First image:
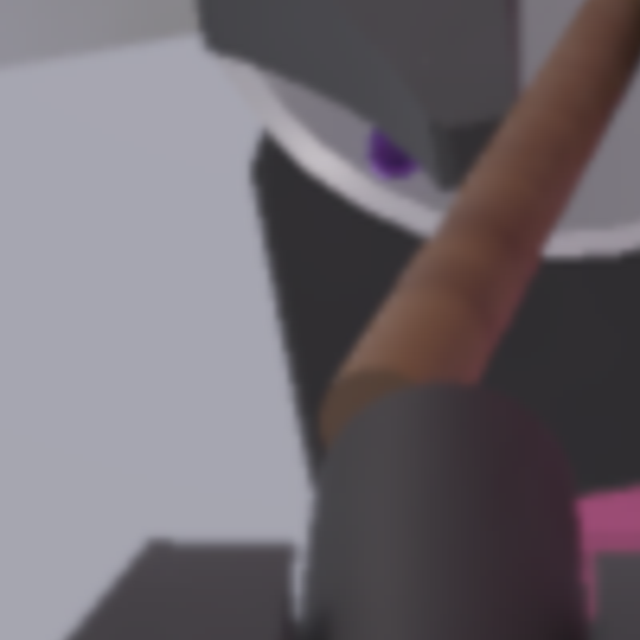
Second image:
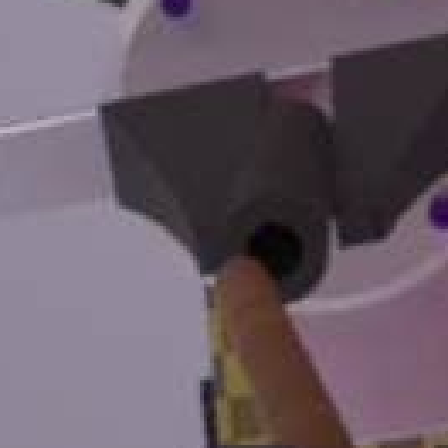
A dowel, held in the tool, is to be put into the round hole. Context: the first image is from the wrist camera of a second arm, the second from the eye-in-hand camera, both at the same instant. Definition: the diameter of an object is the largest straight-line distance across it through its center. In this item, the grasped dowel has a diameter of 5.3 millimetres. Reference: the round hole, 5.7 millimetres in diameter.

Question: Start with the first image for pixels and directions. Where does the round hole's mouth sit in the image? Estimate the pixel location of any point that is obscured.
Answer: [445, 514]

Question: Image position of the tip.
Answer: [380, 428]

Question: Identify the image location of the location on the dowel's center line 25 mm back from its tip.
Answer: [500, 223]

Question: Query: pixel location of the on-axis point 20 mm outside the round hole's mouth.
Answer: [449, 329]

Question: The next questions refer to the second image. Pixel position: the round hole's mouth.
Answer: [274, 251]

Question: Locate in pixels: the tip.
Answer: [241, 286]

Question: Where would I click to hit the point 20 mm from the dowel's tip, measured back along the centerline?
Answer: [276, 366]

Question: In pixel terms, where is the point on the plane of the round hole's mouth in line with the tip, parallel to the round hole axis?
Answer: [247, 262]

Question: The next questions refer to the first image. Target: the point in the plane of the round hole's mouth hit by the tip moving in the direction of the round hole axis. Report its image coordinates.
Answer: [374, 498]

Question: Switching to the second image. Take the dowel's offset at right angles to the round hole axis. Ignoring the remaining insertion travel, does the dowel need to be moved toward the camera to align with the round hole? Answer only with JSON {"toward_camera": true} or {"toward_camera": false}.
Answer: {"toward_camera": true}

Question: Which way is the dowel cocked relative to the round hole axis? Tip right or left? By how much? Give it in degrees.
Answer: 12° left

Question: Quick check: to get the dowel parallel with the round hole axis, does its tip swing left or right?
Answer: Right

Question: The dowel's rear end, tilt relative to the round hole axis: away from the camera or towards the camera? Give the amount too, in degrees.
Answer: 3° towards

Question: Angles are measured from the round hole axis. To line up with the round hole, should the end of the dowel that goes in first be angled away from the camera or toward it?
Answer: toward

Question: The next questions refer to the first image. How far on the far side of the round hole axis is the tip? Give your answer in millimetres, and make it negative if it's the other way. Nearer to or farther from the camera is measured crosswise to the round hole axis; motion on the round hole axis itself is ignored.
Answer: -0.5

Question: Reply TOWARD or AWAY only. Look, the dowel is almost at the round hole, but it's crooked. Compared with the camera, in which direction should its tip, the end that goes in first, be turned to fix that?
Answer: TOWARD

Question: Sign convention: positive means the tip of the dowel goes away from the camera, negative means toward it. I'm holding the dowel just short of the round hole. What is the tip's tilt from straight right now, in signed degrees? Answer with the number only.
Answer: 2
